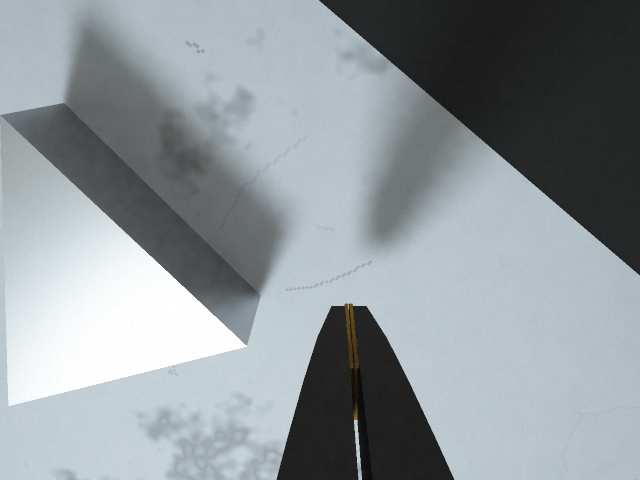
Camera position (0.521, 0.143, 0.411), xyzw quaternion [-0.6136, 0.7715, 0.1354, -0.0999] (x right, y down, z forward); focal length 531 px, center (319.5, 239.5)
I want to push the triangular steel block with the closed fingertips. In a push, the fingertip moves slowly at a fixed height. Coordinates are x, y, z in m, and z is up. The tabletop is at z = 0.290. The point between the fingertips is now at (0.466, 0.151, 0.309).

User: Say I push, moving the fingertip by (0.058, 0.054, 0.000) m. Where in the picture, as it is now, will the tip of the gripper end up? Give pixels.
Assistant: (4, 113)

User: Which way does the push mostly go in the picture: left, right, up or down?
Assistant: left

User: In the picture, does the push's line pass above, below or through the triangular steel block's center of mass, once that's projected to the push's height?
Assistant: Above it

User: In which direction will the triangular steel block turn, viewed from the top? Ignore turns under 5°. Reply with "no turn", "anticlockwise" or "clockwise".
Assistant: anticlockwise
